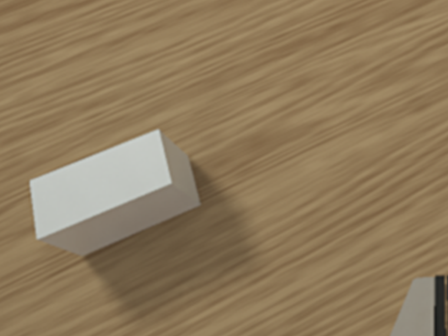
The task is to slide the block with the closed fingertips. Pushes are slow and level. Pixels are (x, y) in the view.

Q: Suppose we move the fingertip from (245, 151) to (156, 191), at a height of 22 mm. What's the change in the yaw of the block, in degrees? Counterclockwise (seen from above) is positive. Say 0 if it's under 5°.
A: -18

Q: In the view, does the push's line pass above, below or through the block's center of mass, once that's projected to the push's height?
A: Below it
